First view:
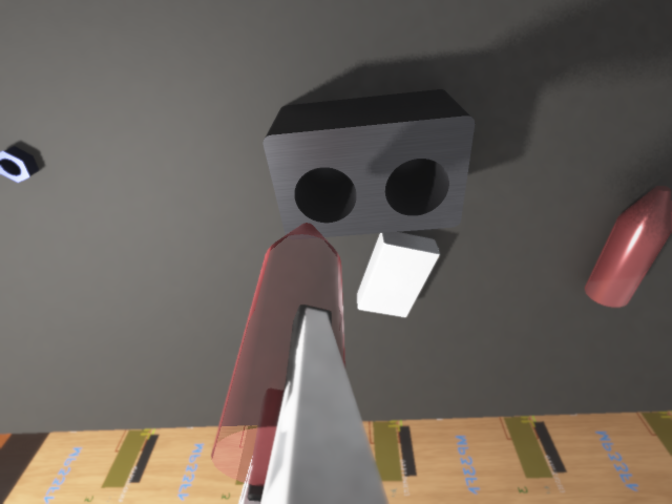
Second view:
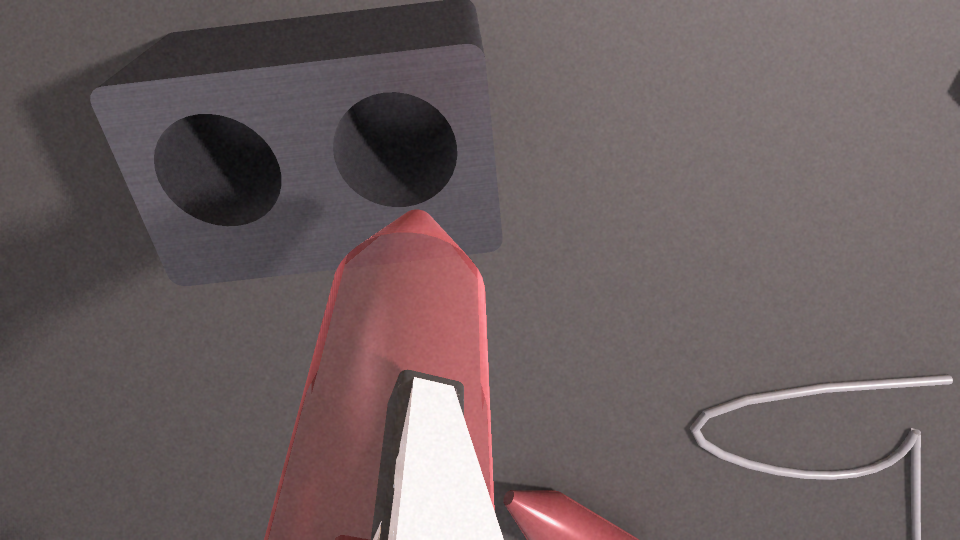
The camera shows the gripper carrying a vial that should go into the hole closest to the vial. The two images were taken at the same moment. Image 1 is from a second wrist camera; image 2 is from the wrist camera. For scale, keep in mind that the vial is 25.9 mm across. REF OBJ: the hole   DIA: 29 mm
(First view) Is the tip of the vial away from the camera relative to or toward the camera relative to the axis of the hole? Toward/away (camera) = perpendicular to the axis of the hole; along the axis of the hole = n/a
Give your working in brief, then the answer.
The first view: leading end at (307, 229), hole at (325, 196)
The second view: leading end at (417, 223), hole at (395, 152)
Let g be the gap along the axis, d the offset away from the first view's camera, and s the offset to the right in the first view
s ≈ -6.1 mm
In the first view it looks 13.4 mm out along the axis: 0.48 g + 0.88 d + 0.04 s = 13.4
In the second view it looks 13.0 mm out along the axis: 0.41 g - 0.91 d + 0.05 s = 13.0
Solving: g = 30.2 mm, d = -1.0 mm
Answer: toward
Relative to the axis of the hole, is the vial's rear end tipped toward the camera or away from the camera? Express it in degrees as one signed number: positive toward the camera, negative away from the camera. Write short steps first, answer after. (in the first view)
Leading end at (307, 229)
30 mm back along its center line: (301, 280)
If it were straight, that would be at (299, 282)
The difference has a component of 2.9 px toward the camera
At about 2.29 px/mm, that's 2.9 / 2.29 = 1.3 mm
Its rear end leans asin(1.3 / 30) = 2° that way, so its leading end points away from the camera
Answer: 2
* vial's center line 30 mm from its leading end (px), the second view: (406, 322)
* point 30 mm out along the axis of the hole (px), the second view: (386, 215)
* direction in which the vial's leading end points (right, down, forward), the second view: [-0.02, -0.59, 0.81]
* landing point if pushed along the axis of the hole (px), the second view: (421, 159)
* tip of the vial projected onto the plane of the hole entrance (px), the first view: (312, 192)
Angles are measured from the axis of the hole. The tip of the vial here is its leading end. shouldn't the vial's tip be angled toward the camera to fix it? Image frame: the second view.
no
